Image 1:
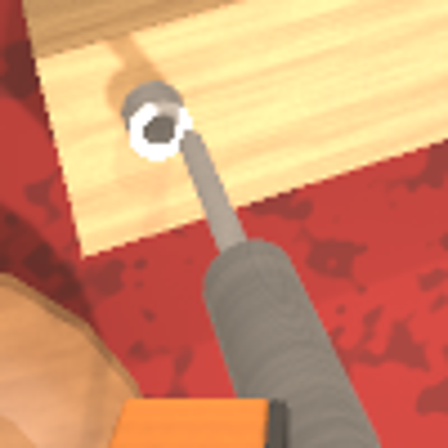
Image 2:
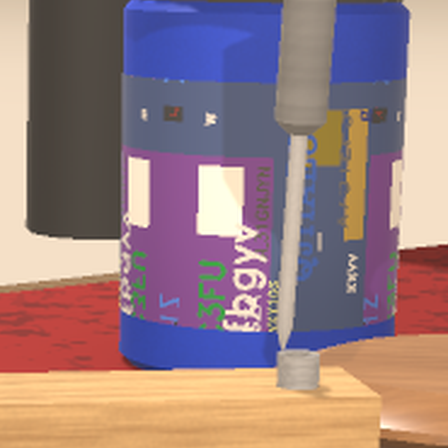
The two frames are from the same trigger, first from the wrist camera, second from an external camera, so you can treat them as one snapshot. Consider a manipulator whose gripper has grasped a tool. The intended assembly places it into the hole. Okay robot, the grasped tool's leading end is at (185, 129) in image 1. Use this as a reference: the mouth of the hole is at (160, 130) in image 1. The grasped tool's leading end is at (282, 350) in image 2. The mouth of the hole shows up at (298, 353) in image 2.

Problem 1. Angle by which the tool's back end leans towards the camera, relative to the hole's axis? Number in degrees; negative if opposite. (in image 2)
5
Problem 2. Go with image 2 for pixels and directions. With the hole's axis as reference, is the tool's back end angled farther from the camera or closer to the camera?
Closer
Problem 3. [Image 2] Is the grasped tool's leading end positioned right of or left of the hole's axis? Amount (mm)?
Left, 2.3 mm
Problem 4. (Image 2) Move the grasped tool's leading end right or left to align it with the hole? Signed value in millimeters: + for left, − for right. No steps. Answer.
-2.3
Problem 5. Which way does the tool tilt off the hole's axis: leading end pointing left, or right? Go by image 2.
Left
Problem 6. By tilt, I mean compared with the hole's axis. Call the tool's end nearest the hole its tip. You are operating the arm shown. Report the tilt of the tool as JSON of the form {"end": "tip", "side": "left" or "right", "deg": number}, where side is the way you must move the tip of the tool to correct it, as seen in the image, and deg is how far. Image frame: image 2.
{"end": "tip", "side": "right", "deg": 2}
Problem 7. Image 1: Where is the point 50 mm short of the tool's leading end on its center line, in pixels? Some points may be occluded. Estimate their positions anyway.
(303, 416)
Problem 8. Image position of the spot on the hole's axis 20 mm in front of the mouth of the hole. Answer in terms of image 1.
(201, 238)
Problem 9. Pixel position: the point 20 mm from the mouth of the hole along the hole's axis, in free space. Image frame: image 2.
(304, 210)
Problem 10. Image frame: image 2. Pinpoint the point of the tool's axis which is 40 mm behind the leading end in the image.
(305, 61)
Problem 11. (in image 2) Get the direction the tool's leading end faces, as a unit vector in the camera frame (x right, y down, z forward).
[-0.04, 0.93, 0.37]
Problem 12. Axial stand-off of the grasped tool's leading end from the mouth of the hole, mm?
0.4 mm
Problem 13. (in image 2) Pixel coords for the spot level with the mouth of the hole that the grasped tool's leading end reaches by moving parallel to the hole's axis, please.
(282, 353)
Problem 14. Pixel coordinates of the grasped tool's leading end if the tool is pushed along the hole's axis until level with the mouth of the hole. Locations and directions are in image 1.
(184, 127)
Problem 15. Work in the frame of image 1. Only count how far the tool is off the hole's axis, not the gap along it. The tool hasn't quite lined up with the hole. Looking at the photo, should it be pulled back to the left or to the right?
It should be pulled back to the left.
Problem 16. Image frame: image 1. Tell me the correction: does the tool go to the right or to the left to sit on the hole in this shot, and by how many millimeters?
To the left, 2.2 millimeters
